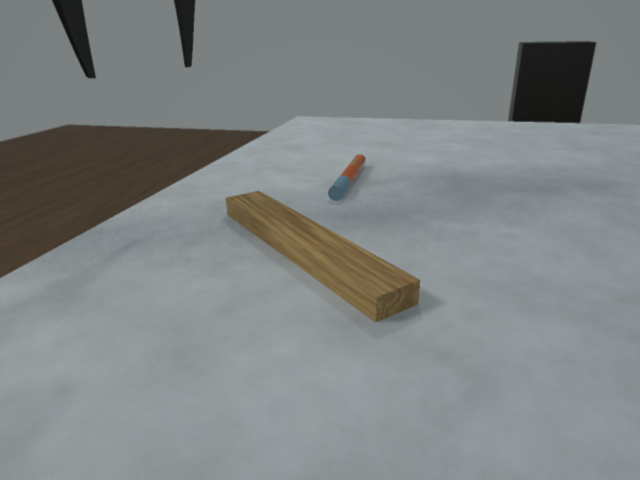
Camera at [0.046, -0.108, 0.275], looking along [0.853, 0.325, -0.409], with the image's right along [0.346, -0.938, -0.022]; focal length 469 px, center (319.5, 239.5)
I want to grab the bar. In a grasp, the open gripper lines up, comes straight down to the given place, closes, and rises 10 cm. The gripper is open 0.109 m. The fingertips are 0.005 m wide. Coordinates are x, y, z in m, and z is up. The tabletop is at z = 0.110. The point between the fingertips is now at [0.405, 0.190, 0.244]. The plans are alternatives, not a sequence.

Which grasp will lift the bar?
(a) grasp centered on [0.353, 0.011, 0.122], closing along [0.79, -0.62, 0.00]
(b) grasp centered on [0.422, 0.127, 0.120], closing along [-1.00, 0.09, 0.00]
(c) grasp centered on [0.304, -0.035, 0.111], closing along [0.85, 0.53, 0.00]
(a)
